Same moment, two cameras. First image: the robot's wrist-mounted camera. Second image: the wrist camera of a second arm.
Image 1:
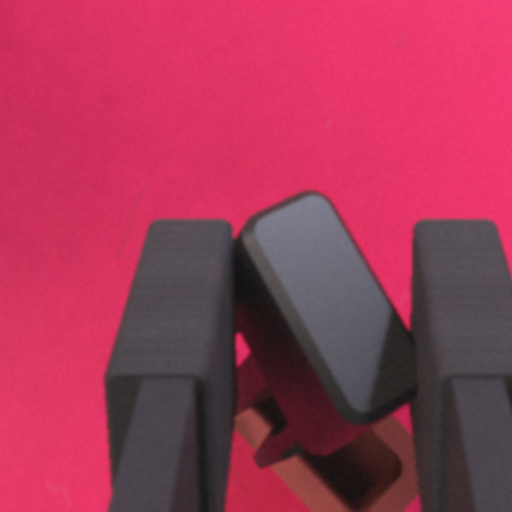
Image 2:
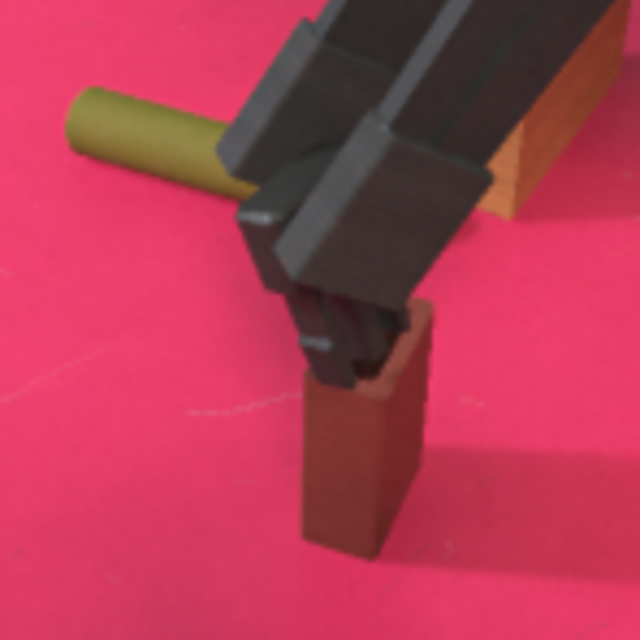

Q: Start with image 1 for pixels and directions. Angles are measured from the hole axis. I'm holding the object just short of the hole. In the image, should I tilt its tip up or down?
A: Up
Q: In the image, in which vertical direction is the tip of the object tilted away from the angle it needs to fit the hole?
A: Down
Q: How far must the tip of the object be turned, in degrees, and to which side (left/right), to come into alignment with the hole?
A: 17 degrees, right
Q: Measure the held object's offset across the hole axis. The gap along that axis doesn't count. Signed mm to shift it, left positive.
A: -9 mm
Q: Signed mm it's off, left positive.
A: 9 mm
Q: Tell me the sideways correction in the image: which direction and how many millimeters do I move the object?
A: Right, 9 mm
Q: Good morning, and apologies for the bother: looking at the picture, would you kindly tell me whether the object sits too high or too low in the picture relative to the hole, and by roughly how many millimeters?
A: Too high, by 5 mm
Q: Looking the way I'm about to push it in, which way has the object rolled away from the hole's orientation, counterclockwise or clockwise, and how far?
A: Clockwise, 16°.
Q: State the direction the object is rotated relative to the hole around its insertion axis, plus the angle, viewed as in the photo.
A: clockwise, 16°
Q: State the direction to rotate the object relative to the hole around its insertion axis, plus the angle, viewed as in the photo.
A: counterclockwise, 16°
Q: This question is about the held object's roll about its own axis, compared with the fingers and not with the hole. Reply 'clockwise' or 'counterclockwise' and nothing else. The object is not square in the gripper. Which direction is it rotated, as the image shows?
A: counterclockwise
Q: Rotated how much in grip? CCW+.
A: +32°
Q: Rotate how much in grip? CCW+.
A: -32°
